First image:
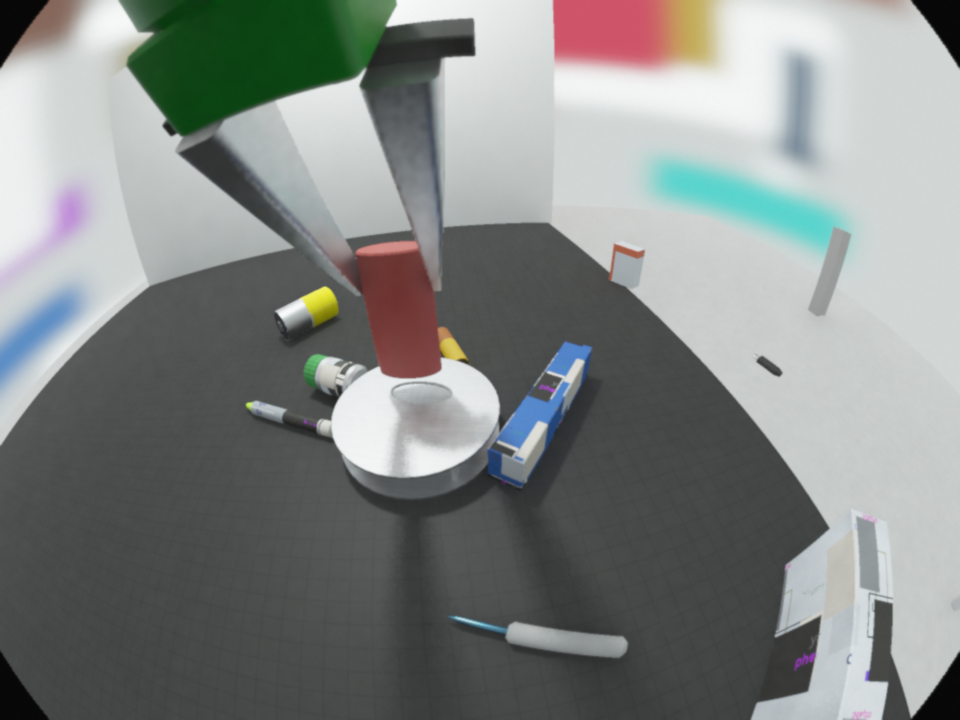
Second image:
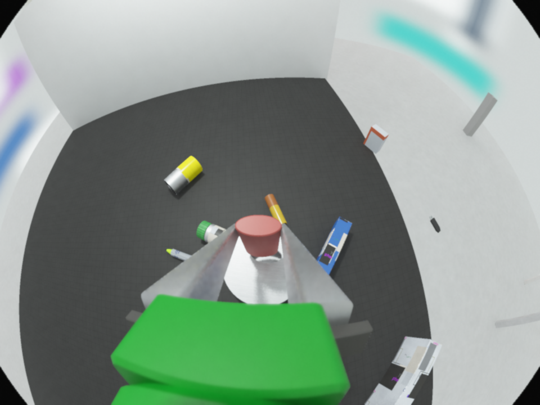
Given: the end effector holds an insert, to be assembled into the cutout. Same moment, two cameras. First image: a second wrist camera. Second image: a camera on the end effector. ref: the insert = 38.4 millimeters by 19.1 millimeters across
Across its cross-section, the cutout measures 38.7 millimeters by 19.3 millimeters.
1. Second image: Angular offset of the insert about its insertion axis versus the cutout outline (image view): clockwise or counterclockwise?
counterclockwise
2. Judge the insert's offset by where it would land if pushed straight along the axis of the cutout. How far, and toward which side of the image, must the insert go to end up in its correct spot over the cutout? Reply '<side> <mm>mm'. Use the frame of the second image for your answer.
right 4mm
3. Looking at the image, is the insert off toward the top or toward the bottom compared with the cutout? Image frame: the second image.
It's off toward the top of the image.
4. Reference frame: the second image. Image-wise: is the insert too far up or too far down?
Too far up
